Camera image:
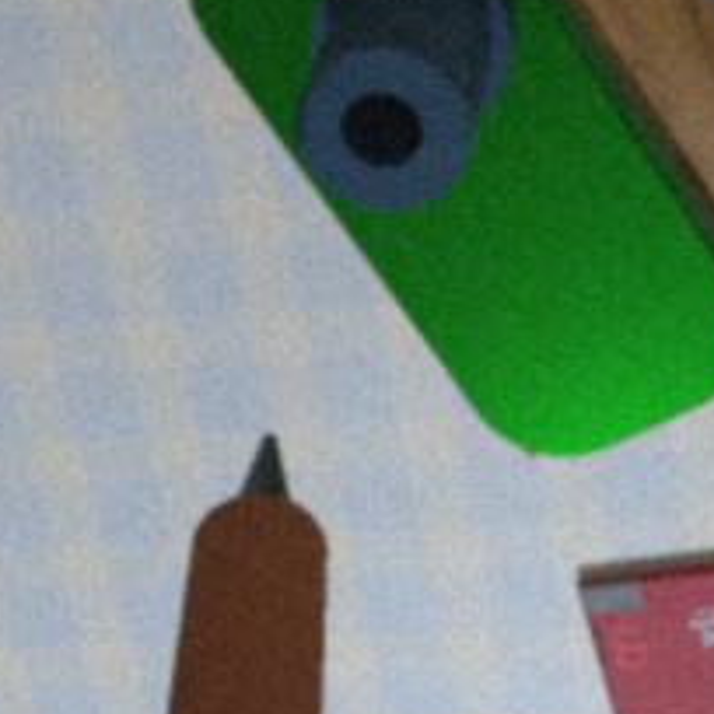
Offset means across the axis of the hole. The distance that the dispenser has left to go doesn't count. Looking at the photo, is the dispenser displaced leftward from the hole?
Yes
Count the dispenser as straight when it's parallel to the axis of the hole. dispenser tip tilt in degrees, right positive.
-7
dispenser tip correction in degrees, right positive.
7
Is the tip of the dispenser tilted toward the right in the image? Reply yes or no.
no
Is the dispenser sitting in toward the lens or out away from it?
out
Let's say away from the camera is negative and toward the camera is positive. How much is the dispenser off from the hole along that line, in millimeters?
-32 mm
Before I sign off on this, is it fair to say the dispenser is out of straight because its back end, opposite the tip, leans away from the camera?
No
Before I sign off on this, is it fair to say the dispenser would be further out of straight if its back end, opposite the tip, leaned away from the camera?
No
